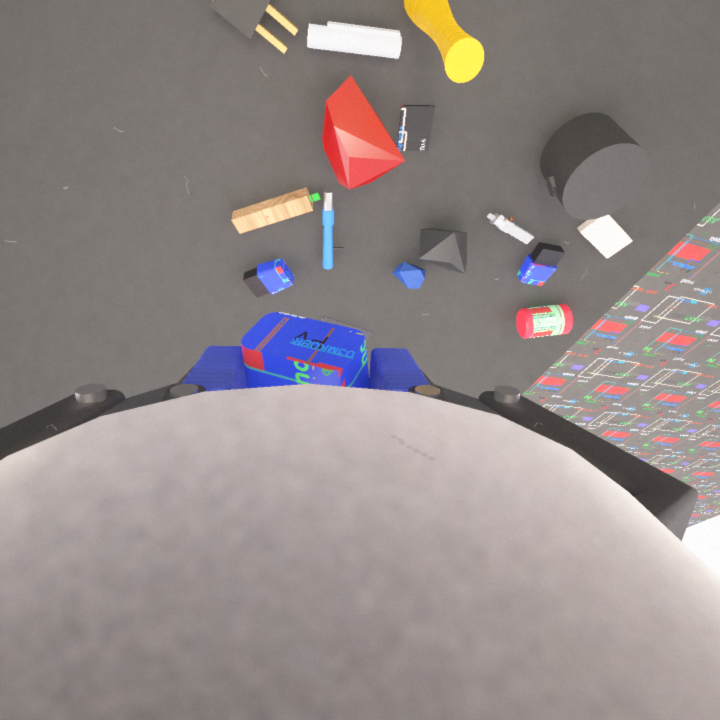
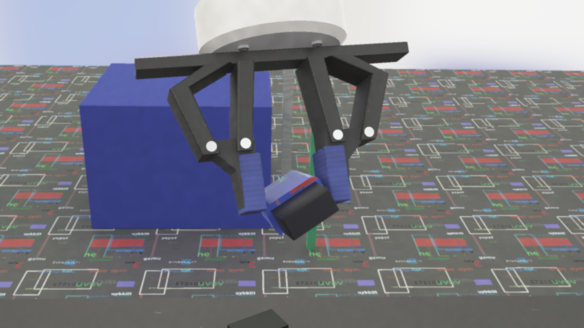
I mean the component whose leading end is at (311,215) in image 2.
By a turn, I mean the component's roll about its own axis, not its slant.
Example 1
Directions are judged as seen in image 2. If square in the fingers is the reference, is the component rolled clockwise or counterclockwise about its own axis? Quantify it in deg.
Counterclockwise, 26.2 deg
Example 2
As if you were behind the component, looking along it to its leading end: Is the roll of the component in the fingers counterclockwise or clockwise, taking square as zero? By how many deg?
Clockwise, 26.2 deg
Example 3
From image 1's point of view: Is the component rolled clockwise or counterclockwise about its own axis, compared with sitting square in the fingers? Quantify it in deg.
Clockwise, 26.2 deg
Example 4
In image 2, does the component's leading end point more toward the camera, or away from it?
Toward
